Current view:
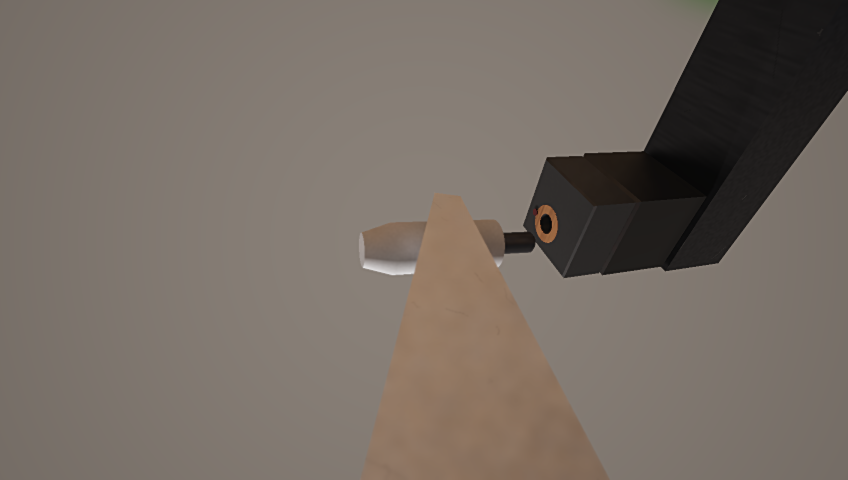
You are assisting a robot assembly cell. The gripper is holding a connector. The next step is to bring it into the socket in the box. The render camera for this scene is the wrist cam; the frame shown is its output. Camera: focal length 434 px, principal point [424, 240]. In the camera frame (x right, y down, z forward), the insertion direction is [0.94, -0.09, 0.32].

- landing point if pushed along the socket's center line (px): [558, 239]
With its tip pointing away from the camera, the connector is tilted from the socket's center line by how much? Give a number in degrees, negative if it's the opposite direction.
-2
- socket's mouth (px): [546, 223]
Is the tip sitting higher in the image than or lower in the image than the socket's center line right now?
lower
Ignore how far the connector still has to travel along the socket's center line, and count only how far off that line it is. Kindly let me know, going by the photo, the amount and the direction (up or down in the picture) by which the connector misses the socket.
Down, 4 mm
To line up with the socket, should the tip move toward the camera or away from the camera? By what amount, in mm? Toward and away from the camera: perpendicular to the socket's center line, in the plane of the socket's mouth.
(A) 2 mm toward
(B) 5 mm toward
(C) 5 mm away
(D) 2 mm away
C
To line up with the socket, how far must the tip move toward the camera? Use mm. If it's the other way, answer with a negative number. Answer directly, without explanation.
-5
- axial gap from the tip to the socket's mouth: 8 mm
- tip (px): [531, 242]
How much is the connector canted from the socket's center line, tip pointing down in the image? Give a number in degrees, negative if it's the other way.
3
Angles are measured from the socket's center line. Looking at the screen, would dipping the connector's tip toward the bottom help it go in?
No
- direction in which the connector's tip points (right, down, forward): [0.96, -0.04, 0.29]
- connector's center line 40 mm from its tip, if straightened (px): [382, 258]
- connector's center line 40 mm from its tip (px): [380, 249]
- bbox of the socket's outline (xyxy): [540, 213, 552, 234]
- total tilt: 3°
